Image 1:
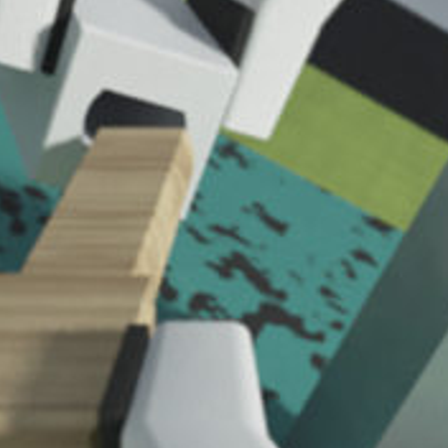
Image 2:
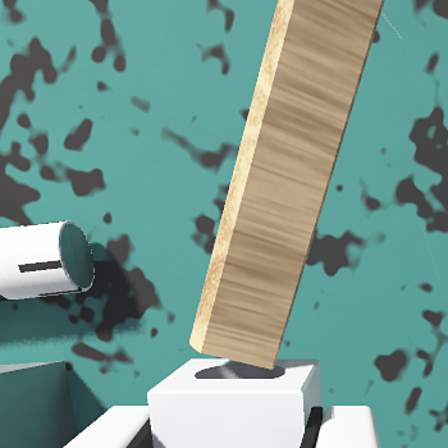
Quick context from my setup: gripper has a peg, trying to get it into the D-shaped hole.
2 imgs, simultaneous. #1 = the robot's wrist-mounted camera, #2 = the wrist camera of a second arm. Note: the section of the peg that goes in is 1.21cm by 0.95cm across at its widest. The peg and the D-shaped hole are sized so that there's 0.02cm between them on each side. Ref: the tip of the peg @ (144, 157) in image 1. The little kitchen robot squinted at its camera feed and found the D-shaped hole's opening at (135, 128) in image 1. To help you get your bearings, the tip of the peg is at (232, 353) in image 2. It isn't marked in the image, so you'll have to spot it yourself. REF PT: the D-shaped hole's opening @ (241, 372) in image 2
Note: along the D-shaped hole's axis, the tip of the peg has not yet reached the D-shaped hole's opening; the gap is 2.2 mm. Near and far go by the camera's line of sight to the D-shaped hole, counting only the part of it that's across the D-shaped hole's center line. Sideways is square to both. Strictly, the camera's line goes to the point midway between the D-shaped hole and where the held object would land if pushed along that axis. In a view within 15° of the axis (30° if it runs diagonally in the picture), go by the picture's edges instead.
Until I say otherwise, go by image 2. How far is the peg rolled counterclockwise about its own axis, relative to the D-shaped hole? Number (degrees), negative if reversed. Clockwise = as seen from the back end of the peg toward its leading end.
22
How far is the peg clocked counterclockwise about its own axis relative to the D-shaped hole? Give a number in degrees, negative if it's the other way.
22
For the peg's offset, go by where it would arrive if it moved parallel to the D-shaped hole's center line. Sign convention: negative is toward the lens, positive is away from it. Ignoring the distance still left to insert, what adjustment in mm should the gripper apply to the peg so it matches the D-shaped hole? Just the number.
-3
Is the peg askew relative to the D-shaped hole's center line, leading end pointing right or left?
left
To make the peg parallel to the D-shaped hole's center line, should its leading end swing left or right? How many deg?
right, 19 deg
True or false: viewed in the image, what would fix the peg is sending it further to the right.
True
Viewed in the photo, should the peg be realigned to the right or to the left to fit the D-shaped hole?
Right
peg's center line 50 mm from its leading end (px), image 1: (74, 319)
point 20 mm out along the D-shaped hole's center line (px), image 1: (172, 196)
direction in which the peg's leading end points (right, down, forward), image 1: [0.02, -0.44, 0.90]
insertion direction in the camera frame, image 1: [-0.30, -0.52, 0.80]
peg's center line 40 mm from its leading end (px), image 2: (317, 53)
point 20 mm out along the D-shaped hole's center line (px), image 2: (229, 221)
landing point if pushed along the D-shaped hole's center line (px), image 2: (234, 369)
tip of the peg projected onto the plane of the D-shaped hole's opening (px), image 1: (140, 150)
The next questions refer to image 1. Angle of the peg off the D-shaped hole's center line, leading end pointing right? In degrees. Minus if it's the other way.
14
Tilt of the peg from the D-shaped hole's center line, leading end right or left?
right
